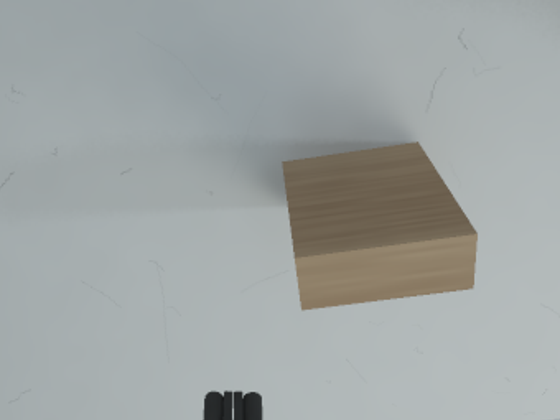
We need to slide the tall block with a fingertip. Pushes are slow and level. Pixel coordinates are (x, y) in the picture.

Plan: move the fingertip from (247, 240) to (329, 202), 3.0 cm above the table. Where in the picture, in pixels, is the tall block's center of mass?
(365, 217)

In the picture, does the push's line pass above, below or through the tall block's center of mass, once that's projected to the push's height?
Above it

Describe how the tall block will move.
It slides, and turns clockwise by about 15° (seen from above).
